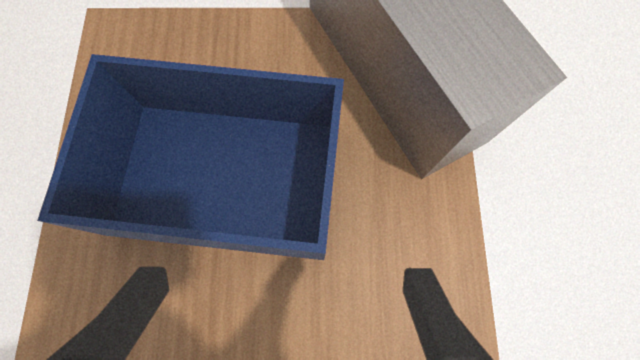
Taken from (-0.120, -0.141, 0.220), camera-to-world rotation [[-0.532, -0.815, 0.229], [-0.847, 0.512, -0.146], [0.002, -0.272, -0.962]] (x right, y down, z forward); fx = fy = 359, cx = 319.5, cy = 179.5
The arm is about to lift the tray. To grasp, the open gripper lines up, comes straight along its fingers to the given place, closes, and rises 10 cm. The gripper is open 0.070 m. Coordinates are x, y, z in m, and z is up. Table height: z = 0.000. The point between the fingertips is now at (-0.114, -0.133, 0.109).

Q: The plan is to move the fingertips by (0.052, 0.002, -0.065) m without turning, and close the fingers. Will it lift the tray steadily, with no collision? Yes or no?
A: No
